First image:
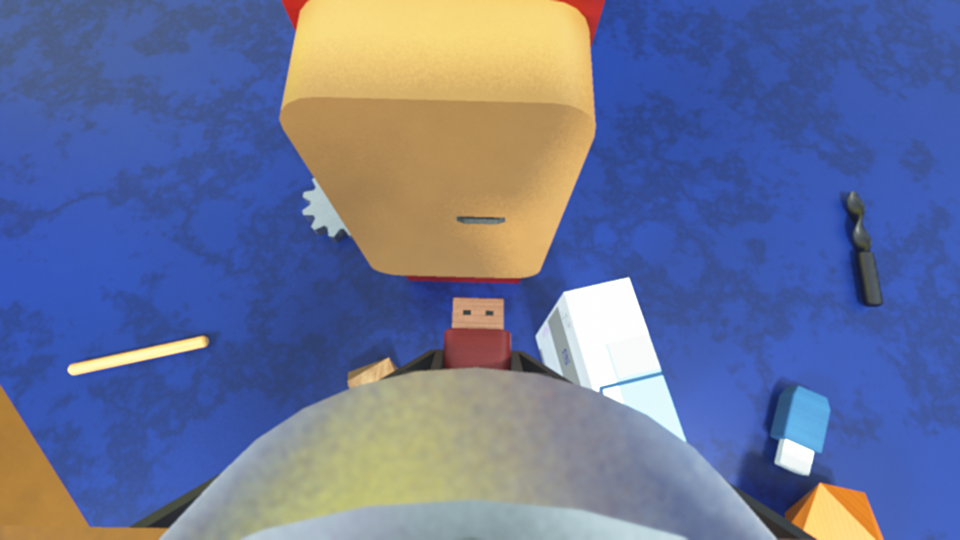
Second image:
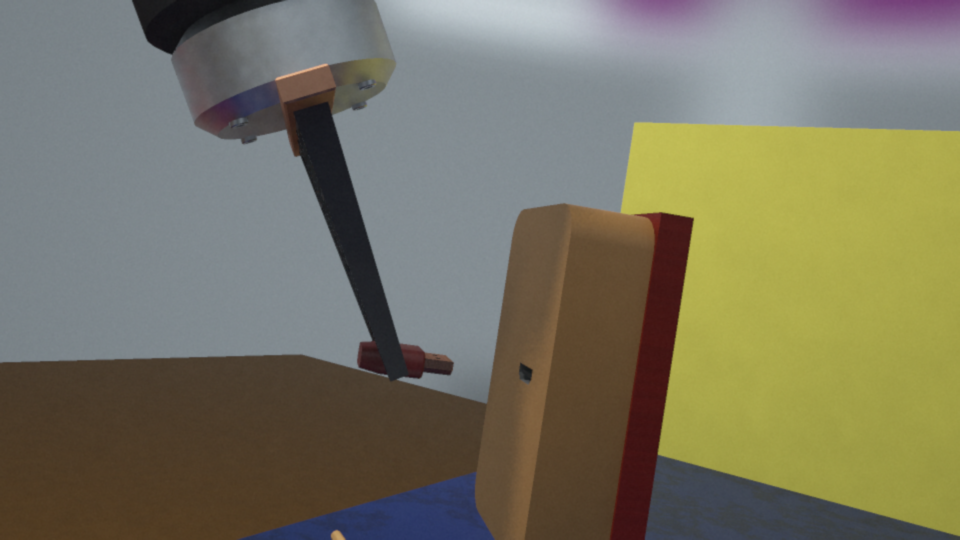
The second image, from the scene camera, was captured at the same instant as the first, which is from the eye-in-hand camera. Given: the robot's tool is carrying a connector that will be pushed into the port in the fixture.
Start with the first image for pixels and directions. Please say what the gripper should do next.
It's lined up and straight, so push it straight in.
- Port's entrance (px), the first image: [480, 220]
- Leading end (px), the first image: [478, 300]
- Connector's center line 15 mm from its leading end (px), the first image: [477, 353]
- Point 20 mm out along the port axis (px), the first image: [478, 284]
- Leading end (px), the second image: [449, 365]
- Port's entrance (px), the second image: [525, 373]
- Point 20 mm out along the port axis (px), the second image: [463, 366]
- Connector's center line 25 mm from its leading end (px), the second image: [368, 355]
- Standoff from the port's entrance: 24 mm
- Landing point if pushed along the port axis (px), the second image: [524, 374]
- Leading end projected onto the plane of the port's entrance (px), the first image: [480, 221]
